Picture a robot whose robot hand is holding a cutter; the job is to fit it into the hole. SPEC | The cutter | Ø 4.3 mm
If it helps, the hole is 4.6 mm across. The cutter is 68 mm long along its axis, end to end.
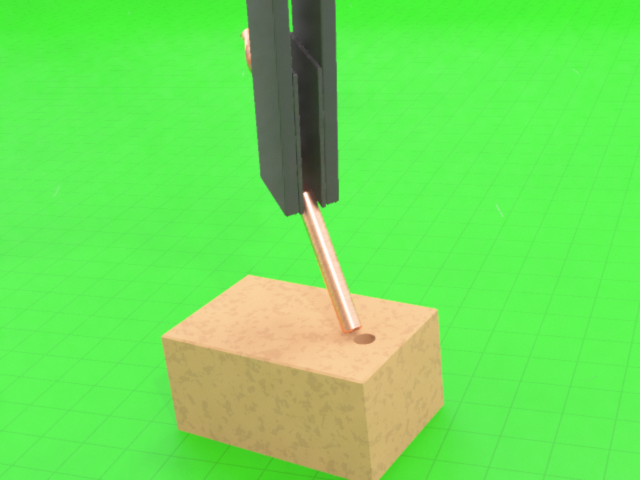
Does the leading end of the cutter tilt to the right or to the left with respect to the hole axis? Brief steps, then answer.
Leading end at [353, 331]
50 mm back along its center line: [273, 109]
If it were straight, that would be at [329, 95]
The difference has a component of 61.4 px to the left
At about 5.0 px/mm, that's 61.4 / 5.0 = 12.3 mm
Its back end leans asin(12.3 / 50) = 14° that way, so its leading end points to the right
So: right
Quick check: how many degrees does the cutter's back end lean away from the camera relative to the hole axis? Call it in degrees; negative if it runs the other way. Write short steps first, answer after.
If it were straight, the cutter would be seen about 62° from end-on
It's seen about 93° from end-on
Its back end leans 93 - 62 = 31° further from the camera, so its leading end points nearer to the camera
So: 31
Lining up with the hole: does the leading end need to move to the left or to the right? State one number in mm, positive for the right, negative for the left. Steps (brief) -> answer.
Leading end at [353, 331], hole at [364, 339]
Gap along the axis ≈ 1.1 mm
Pushed straight in, it lands at [353, 336]
Its miss has a component of 10.7 px to the left
Scale that way ≈ 4.87 px/mm
Offset = 10.7 / 4.87 = 2.2 mm
So: 2.2
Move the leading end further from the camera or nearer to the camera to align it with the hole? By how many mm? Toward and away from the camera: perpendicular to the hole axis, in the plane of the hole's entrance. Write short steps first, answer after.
Leading end at [353, 331], hole at [364, 339]
Gap along the axis ≈ 1.1 mm
Pushed straight in, it lands at [353, 336]
Its miss has a component of 4.0 px further from the camera
Scale that way ≈ 2.34 px/mm
Offset = 4.0 / 2.34 = 1.7 mm
So: nearer, 1.7 mm
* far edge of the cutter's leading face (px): [354, 331]
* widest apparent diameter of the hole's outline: 22 px
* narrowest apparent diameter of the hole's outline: 11 px
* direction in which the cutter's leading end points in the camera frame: [0.33, 0.93, -0.15]
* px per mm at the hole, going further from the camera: 2.4
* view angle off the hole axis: 61 deg
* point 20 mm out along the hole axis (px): [356, 250]
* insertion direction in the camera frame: [0.10, 0.92, 0.39]
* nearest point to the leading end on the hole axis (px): [364, 334]
